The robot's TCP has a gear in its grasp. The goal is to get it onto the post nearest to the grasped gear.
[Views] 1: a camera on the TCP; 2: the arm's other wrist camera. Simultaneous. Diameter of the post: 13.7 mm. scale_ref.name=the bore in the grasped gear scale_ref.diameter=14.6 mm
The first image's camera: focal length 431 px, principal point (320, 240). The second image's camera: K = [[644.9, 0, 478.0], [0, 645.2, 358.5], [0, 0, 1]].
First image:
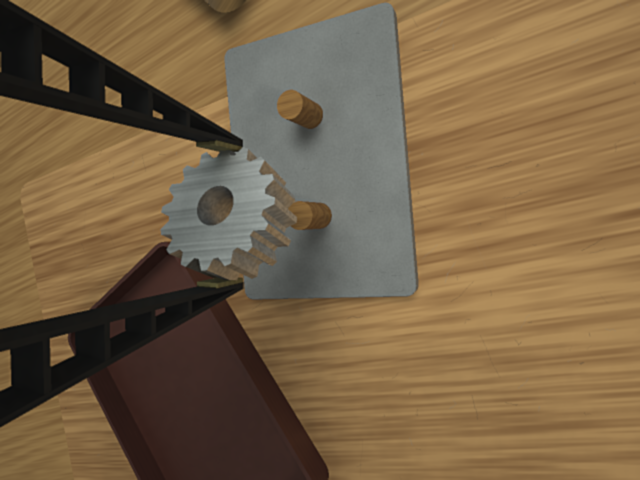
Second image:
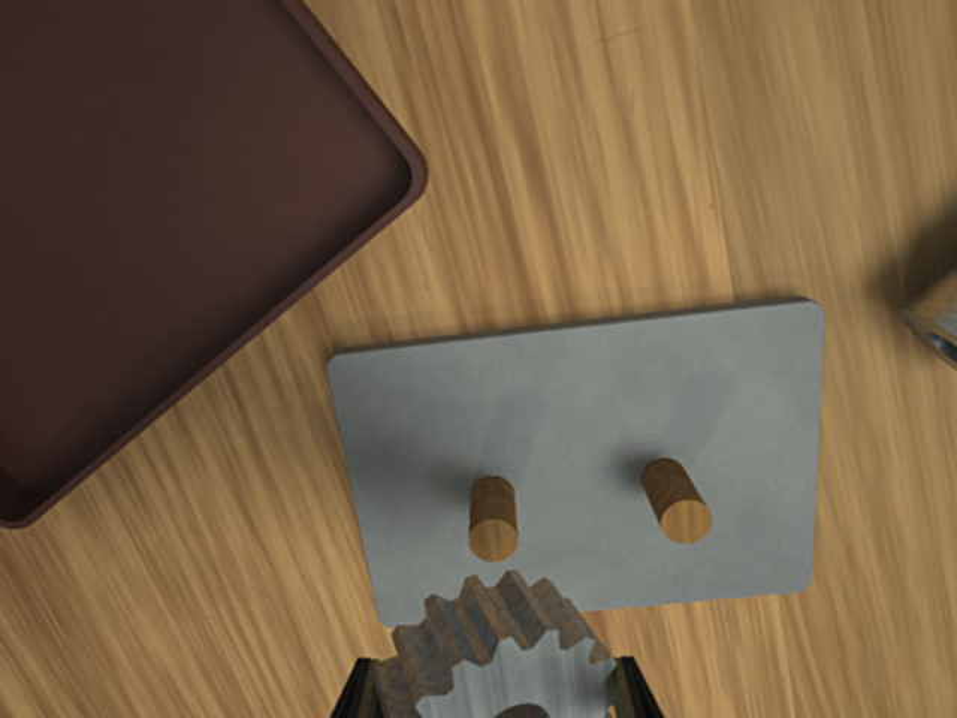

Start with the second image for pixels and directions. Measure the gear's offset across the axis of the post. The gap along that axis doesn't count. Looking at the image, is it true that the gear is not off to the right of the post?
Yes
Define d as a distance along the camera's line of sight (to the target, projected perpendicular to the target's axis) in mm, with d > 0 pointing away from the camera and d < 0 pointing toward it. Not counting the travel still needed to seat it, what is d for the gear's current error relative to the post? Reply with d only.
-1.4
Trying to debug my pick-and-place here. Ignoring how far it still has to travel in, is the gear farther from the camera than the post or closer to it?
Closer
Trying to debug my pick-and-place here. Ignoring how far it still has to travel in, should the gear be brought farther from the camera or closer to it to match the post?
Farther
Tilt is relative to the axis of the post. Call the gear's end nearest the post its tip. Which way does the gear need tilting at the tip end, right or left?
Right
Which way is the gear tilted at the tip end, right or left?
Left
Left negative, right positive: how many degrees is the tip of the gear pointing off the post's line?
-21.0°
